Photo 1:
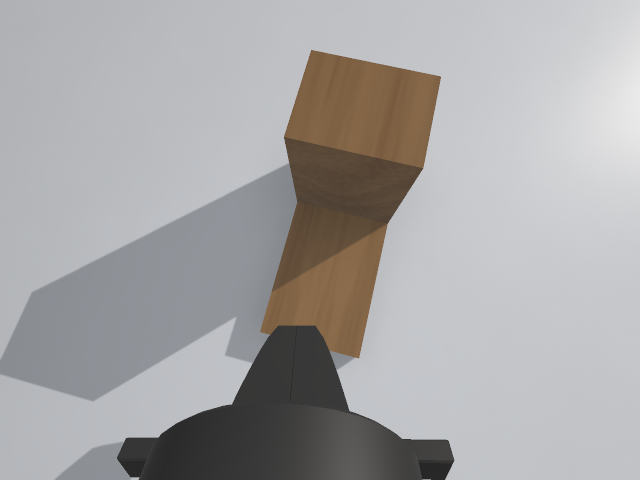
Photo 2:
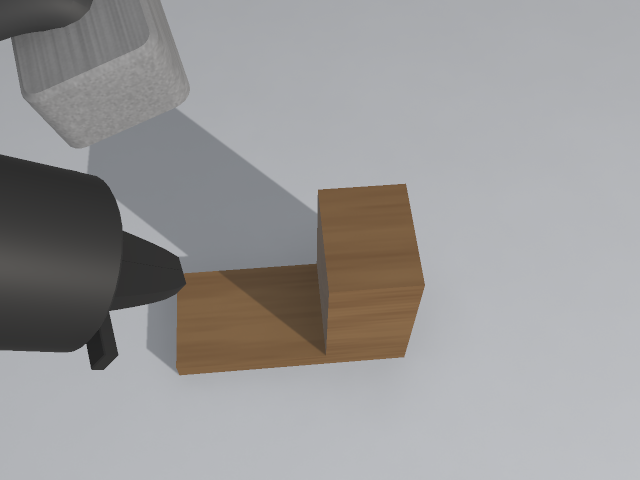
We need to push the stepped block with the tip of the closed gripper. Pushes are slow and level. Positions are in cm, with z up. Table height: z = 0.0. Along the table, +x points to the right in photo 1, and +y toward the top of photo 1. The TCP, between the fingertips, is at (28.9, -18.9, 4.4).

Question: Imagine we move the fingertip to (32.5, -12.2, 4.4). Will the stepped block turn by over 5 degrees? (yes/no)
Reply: yes

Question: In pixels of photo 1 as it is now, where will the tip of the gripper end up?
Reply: (380, 175)

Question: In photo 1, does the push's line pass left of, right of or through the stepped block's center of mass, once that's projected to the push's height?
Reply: Right of it

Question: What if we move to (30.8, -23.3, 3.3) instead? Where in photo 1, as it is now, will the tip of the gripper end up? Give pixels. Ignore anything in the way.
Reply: (343, 446)

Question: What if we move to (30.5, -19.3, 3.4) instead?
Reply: (337, 342)

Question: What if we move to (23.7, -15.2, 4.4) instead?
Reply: (176, 241)

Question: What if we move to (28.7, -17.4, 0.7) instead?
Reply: (298, 301)
